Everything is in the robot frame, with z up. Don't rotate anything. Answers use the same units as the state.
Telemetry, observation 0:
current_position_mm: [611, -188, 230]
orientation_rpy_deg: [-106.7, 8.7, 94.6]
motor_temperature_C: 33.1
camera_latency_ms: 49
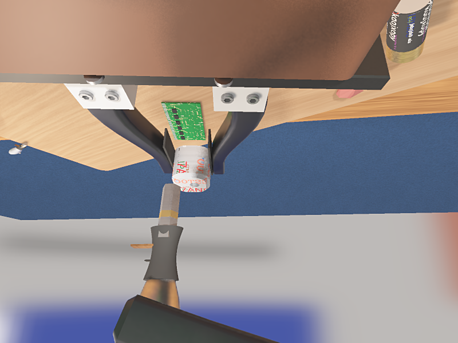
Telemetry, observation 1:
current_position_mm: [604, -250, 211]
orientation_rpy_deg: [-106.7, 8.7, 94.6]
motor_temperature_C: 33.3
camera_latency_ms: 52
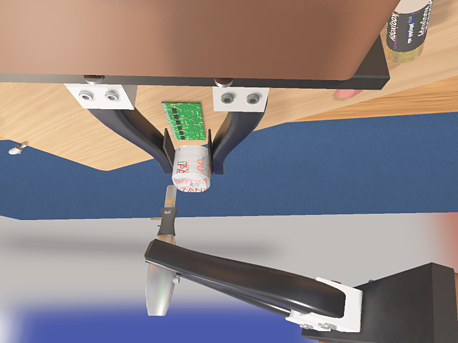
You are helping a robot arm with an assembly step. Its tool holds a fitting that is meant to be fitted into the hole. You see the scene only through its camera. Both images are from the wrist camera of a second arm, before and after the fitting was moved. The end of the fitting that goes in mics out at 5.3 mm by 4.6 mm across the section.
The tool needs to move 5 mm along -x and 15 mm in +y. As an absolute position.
[599, -235, 211]

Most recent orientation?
[-106.7, 8.7, 94.6]

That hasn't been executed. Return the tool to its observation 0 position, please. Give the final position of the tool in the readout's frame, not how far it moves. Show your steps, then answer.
Now at [604, -250, 211]
Move by [7, 62, 19]
x: 604 + 7 = 611
y: -250 + 62 = -188
z: 211 + 19 = 230
=> [611, -188, 230]
